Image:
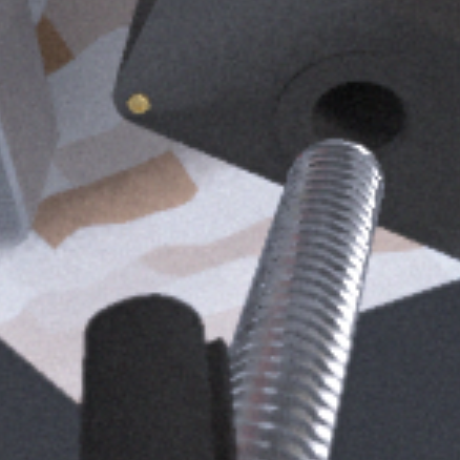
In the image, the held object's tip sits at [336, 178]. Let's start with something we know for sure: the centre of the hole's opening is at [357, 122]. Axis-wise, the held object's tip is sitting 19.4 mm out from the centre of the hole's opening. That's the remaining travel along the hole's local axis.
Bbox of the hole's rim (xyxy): [311, 85, 404, 157]
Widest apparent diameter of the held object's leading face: 86 px
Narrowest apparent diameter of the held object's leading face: 75 px
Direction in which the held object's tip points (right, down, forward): [0.29, -0.60, 0.75]
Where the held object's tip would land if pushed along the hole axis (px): [340, 105]
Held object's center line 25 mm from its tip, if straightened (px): [330, 289]
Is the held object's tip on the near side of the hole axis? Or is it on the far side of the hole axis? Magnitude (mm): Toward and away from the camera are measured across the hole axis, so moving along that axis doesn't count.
4.0 mm to the near side
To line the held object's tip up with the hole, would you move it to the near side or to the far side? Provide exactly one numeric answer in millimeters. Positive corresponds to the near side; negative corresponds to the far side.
-4.0
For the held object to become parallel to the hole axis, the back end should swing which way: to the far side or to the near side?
Far side
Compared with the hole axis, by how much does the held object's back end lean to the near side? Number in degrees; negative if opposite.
13
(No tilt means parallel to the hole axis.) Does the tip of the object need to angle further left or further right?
Further left
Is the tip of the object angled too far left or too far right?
Too far right
